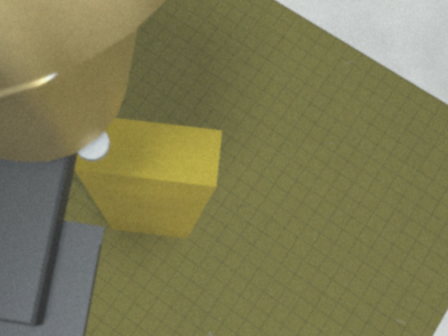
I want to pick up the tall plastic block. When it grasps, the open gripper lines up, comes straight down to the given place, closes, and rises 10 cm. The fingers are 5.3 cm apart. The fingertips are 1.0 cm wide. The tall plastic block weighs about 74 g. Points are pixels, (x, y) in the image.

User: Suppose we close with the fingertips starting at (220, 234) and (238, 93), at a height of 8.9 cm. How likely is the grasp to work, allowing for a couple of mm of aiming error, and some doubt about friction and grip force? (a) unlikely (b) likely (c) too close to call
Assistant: c
